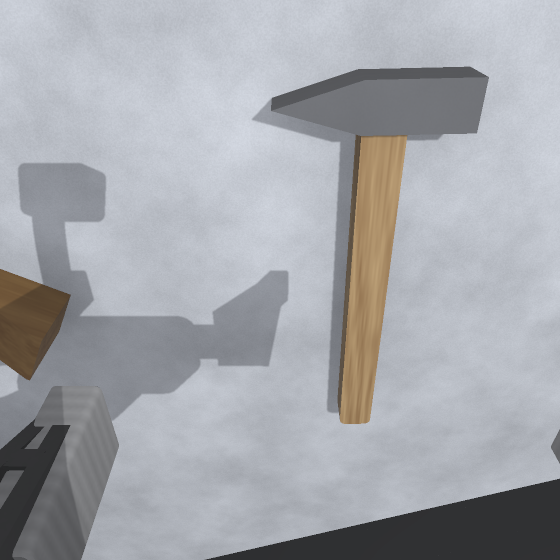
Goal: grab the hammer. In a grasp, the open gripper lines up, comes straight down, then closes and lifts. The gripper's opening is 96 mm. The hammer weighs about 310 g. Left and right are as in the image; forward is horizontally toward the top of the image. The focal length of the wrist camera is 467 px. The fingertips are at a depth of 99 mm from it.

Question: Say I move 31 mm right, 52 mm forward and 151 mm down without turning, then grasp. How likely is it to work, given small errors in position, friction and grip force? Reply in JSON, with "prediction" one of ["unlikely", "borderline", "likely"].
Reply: {"prediction": "unlikely"}

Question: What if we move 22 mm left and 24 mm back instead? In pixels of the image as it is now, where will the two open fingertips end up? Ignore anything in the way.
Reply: (42, 481) and (440, 482)

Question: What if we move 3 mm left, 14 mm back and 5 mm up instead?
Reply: (104, 479) and (539, 480)
